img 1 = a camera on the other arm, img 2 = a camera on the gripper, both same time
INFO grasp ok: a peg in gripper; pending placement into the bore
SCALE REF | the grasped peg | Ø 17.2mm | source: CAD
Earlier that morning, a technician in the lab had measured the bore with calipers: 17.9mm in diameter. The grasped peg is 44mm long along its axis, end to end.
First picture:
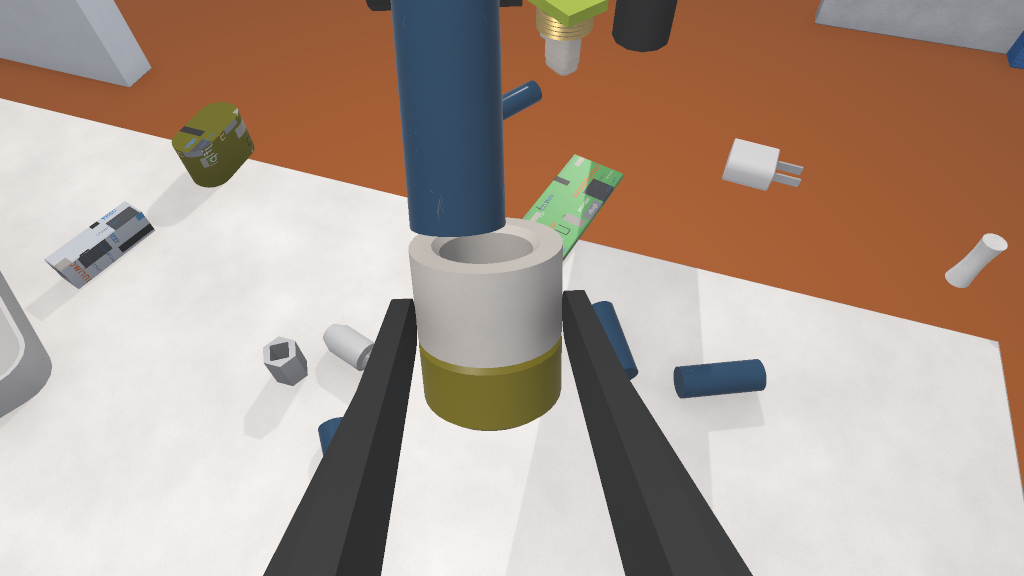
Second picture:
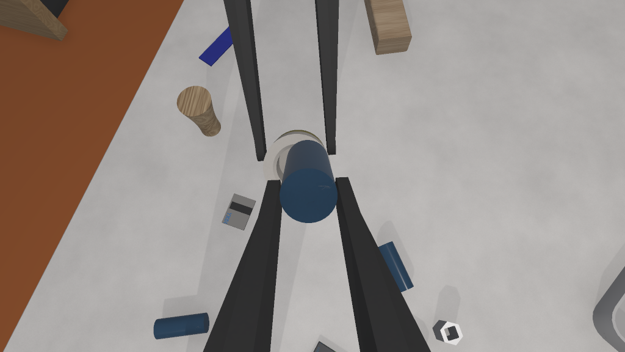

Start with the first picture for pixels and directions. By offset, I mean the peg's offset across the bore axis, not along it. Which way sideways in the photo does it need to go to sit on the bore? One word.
right
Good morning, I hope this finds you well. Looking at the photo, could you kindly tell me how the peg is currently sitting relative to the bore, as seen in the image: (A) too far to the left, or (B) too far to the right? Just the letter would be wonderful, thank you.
A
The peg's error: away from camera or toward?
Toward the camera.
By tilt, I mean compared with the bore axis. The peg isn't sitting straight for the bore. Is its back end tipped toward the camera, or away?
Away
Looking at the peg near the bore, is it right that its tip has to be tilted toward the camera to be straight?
No
